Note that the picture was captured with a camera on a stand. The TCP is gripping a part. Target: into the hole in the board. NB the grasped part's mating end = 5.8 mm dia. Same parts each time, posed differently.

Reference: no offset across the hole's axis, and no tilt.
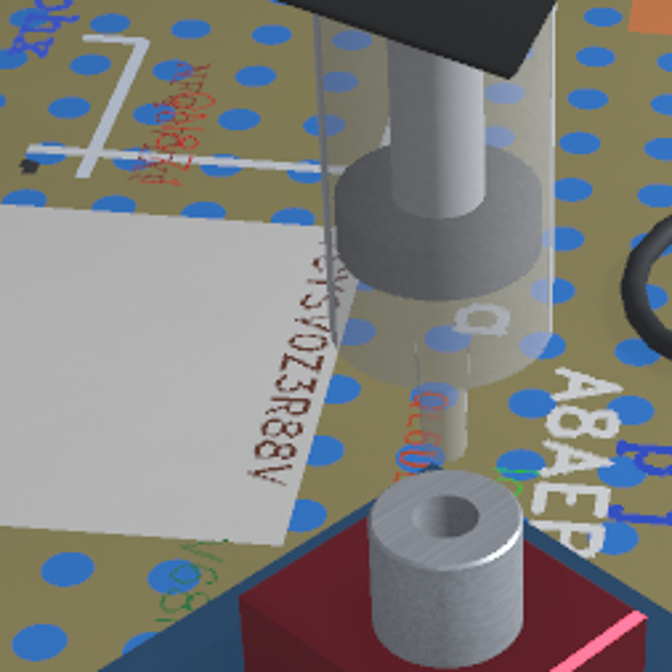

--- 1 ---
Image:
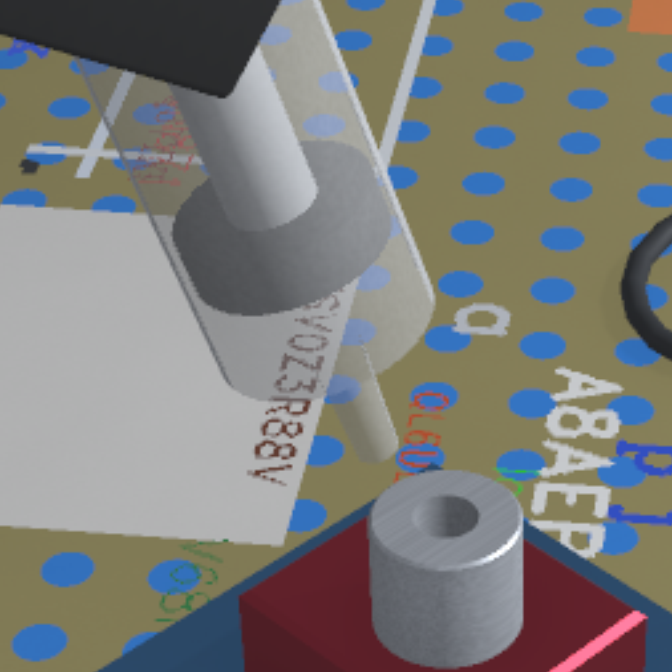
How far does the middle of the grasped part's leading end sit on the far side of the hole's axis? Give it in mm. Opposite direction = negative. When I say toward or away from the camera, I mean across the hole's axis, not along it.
-2.8

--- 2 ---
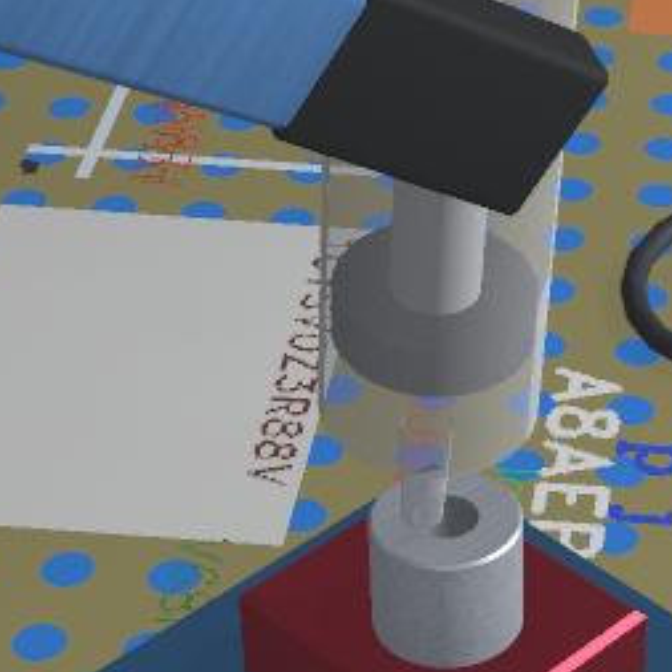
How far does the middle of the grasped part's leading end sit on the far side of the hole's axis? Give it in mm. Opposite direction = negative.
-1.1
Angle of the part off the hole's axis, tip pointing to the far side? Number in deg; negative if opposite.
5

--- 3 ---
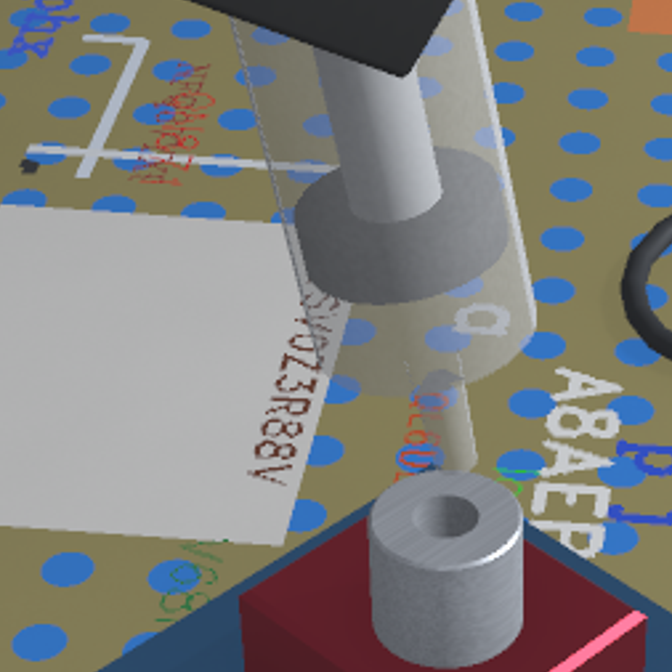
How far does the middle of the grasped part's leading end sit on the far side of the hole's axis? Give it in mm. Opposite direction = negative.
-3.3
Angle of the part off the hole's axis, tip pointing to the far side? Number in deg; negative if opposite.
-4

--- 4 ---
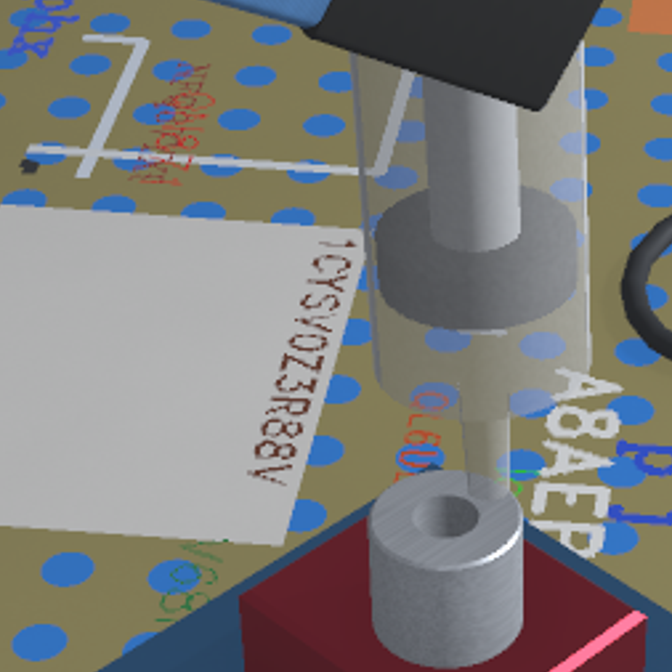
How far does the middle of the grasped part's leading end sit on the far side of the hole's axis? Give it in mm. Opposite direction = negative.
1.6
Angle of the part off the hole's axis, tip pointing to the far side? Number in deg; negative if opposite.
-4

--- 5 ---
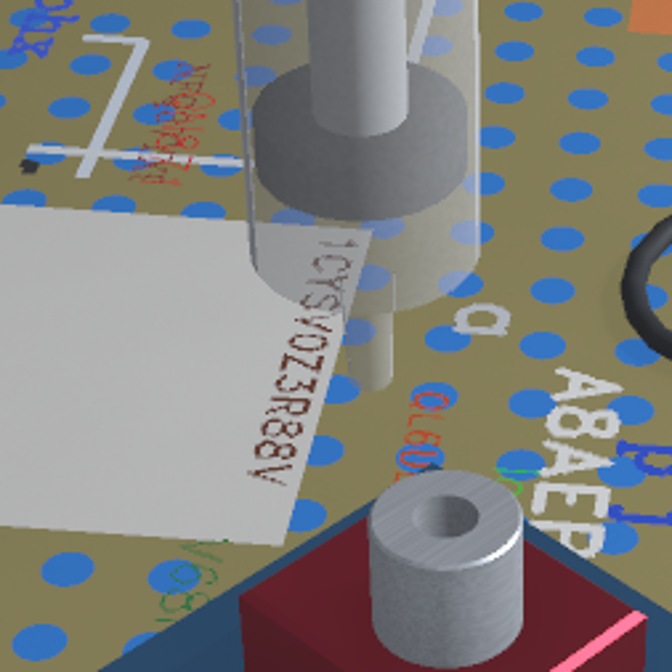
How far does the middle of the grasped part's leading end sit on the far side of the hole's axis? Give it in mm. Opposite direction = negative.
-0.3
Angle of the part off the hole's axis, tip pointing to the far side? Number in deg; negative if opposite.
1

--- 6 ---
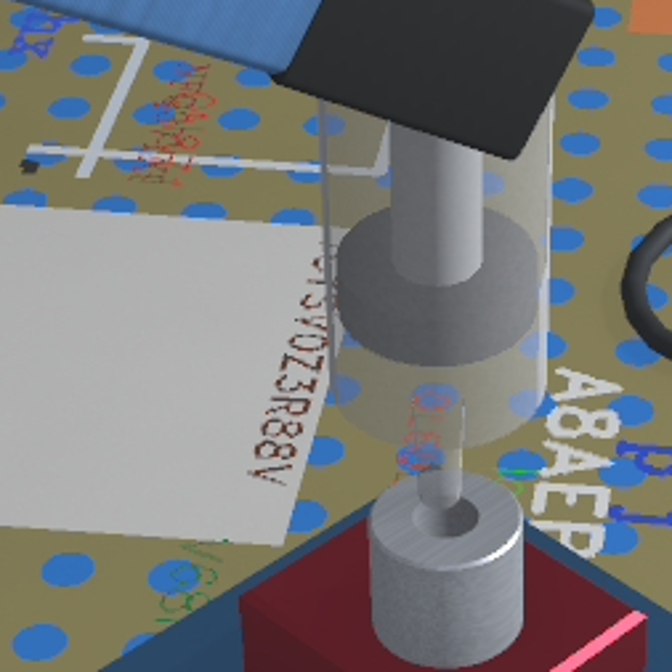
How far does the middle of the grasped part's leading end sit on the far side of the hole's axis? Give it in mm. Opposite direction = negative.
3.4
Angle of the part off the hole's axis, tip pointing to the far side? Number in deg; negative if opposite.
2

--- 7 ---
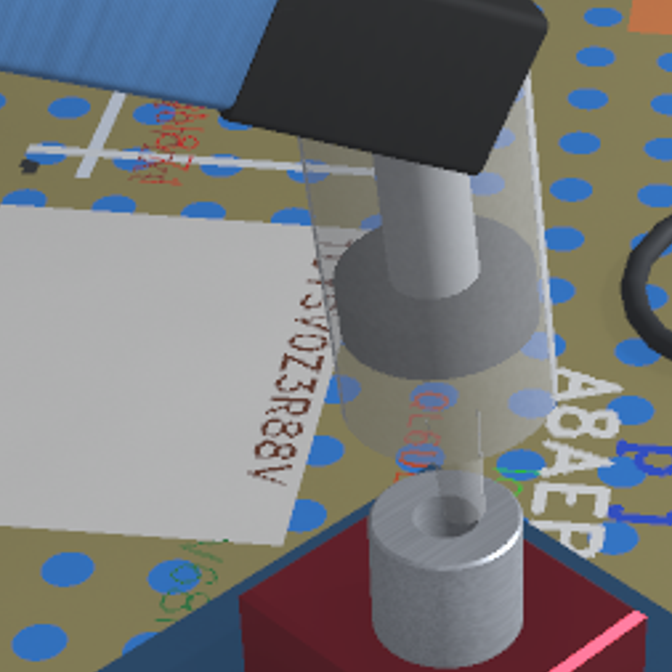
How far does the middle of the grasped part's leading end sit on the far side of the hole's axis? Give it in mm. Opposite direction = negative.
0.5
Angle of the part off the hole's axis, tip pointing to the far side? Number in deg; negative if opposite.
2
